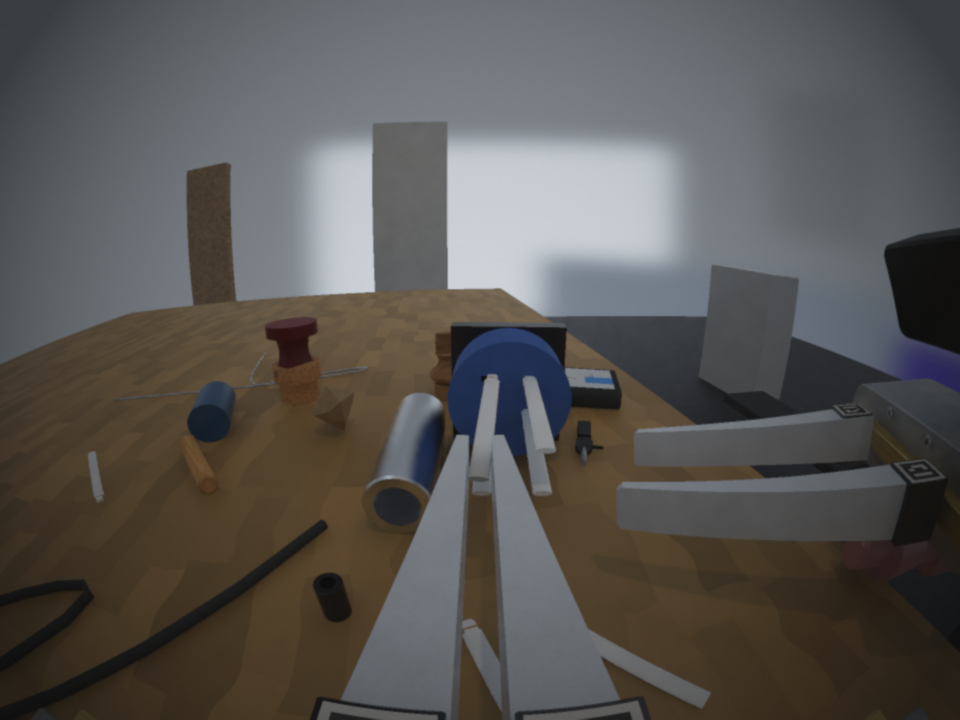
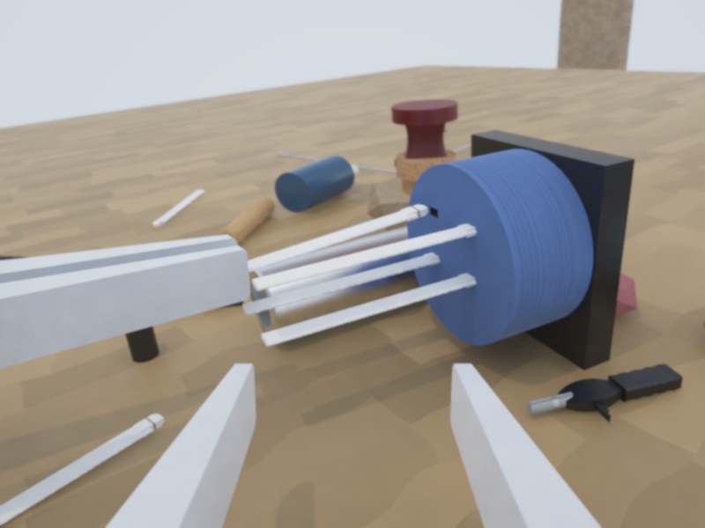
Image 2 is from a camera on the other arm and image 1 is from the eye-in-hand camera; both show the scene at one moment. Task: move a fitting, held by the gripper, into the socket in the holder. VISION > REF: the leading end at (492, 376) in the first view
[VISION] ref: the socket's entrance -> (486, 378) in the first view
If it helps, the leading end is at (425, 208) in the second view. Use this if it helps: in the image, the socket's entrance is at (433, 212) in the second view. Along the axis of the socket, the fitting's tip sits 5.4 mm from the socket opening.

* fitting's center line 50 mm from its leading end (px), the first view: (485, 432)
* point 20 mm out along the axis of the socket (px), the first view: (485, 393)
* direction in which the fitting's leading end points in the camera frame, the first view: [0.09, -0.39, 0.92]
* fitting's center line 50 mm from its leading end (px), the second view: (289, 253)
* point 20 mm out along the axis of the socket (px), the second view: (384, 224)
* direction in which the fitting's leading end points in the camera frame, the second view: [0.91, -0.31, 0.27]
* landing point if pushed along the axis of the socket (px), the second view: (438, 205)
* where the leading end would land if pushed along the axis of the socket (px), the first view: (492, 372)
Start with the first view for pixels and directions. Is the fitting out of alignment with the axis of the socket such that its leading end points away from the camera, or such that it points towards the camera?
towards
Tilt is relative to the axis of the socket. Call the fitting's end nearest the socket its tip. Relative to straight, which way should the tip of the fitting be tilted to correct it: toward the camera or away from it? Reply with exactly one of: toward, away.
away
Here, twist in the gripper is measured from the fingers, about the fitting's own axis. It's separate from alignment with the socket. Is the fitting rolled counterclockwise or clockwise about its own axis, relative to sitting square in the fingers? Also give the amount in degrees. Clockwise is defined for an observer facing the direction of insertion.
clockwise, 2°
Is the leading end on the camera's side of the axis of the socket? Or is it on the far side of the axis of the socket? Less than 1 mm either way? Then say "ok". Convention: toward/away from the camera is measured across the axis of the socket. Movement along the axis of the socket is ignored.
camera's side
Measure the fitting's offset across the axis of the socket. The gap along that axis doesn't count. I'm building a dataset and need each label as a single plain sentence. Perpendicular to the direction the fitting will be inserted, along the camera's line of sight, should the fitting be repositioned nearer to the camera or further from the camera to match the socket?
It should be repositioned further from the camera.
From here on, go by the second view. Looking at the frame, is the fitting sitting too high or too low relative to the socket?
Too high
